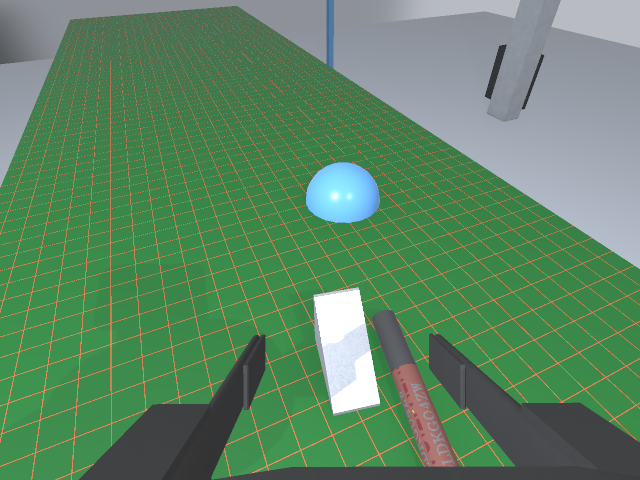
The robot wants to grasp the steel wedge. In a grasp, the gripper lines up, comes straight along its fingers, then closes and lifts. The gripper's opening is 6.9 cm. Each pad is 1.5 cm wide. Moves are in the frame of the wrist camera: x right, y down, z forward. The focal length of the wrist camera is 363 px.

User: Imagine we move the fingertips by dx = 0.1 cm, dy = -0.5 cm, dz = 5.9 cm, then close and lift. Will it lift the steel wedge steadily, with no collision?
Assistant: No
